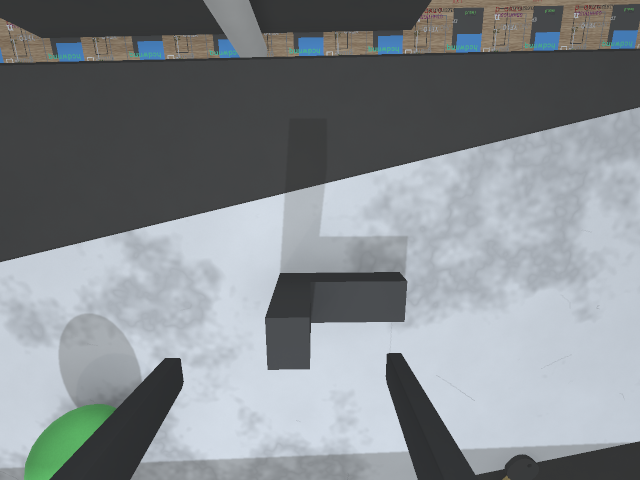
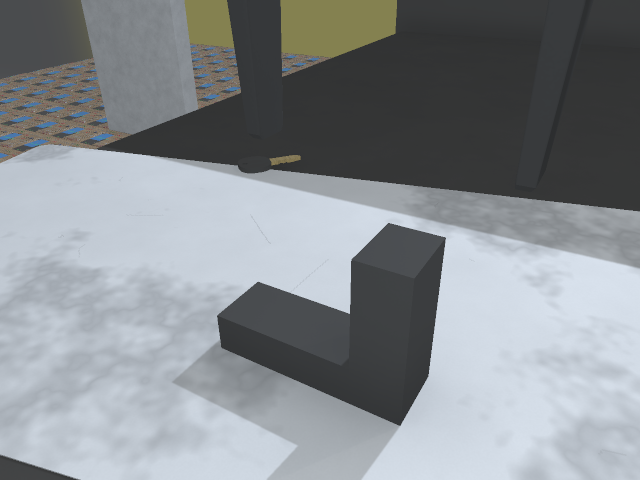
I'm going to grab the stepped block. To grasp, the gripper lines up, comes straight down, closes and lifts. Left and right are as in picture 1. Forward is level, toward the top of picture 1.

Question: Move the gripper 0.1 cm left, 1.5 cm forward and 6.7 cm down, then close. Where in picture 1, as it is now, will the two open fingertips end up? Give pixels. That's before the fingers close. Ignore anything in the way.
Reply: (229, 270) and (358, 268)

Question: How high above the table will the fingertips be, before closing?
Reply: 3.4 cm

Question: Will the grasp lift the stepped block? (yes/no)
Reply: no
